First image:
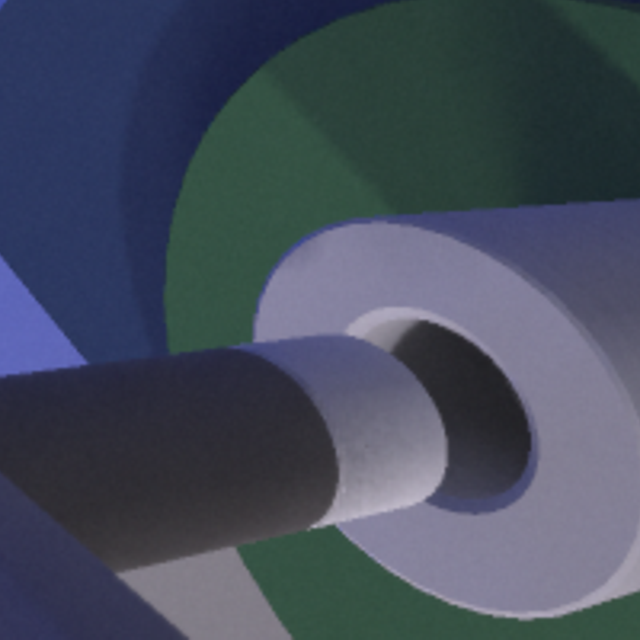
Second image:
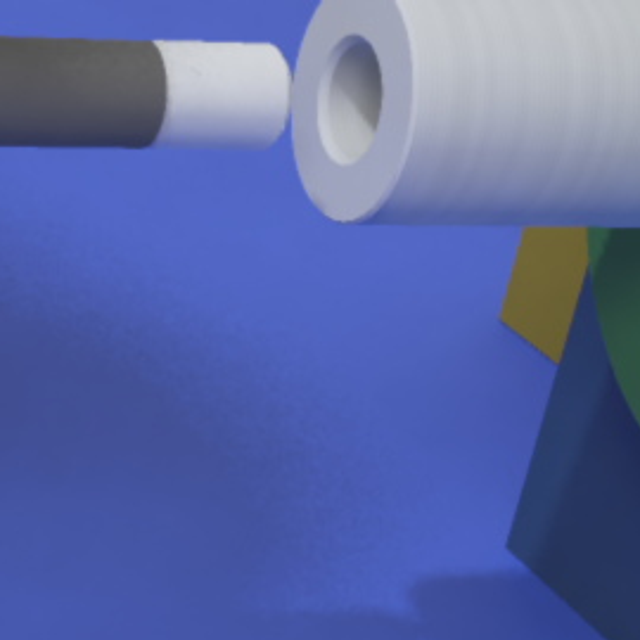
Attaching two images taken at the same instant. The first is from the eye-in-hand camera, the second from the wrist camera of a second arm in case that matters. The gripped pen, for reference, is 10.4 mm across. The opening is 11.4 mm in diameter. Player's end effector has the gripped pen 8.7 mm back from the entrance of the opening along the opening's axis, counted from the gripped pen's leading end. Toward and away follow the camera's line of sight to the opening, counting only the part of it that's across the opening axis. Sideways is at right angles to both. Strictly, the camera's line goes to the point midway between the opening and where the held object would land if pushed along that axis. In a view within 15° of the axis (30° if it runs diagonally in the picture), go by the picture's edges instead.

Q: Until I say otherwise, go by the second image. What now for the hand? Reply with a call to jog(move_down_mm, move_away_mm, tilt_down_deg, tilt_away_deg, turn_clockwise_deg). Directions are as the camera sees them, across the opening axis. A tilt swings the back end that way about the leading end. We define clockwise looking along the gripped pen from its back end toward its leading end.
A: jog(0.0, -0.2, 0, 0, 0)
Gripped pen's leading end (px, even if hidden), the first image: (368, 417)
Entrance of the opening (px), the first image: (430, 407)
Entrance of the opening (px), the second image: (348, 100)
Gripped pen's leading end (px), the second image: (272, 97)
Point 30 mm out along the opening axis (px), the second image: (78, 93)
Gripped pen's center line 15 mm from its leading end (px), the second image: (136, 94)
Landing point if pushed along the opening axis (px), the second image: (347, 99)
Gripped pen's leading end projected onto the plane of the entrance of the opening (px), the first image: (432, 405)
